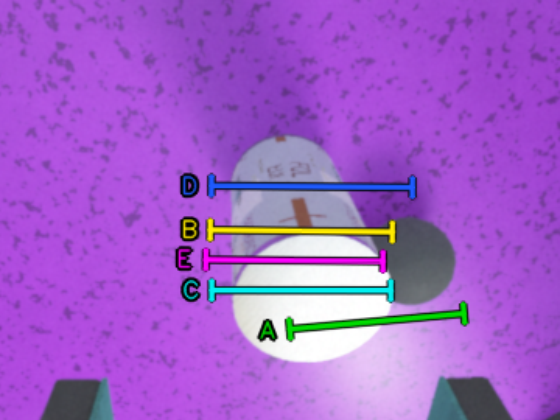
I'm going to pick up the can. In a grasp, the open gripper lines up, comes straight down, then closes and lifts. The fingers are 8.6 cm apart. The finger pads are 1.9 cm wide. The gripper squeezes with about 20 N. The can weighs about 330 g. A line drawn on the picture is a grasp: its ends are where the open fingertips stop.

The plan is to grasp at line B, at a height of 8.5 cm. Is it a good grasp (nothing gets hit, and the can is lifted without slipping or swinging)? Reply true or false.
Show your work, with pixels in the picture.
Open fingertips: (210, 229) and (392, 231)
Way in: clear.
The fingers overlap it by 3.7 cm from their tips.
Width at the pads: 6.4 cm
Once gripped, the pads press on it about 10° from head-on.
Weight: about 330 g
Center of mass: (294, 231), 1.3 cm horizontally from the middle of where it's gripped
The pads can hold that.
Answer: true
